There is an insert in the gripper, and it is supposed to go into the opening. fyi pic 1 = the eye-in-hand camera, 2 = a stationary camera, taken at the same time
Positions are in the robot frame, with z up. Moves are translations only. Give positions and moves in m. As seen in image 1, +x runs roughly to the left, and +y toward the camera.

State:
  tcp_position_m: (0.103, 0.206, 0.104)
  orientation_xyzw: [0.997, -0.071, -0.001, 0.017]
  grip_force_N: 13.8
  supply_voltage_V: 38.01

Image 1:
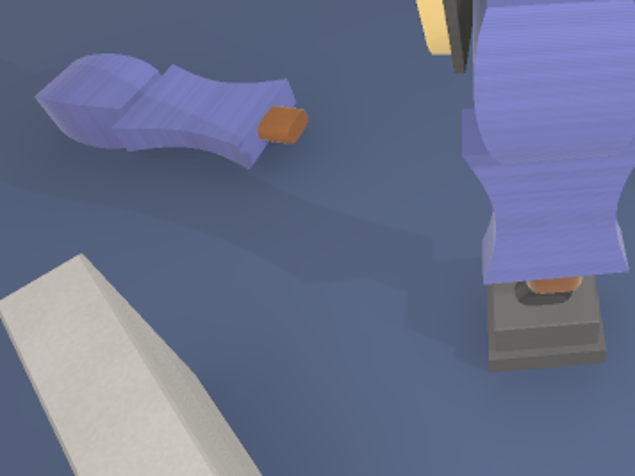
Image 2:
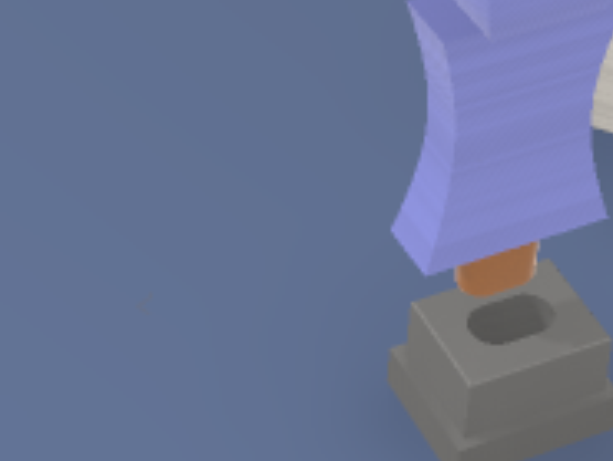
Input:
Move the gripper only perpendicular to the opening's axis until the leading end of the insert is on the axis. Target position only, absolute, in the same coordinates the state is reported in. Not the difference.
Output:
(0.105, 0.204, 0.104)
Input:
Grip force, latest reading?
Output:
13.8 N
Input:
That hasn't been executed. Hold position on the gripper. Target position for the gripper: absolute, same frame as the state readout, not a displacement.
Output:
(0.103, 0.206, 0.104)
